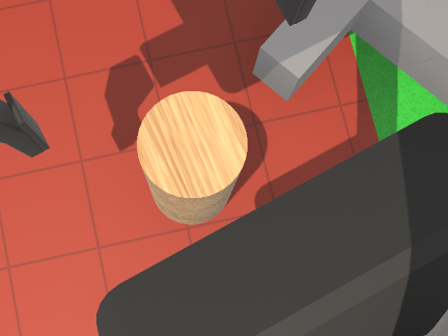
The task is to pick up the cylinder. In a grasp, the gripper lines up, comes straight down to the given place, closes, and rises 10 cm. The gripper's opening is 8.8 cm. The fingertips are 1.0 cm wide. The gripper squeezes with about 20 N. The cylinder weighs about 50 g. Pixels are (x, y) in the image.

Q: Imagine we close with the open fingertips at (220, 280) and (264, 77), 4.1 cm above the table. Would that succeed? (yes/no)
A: no
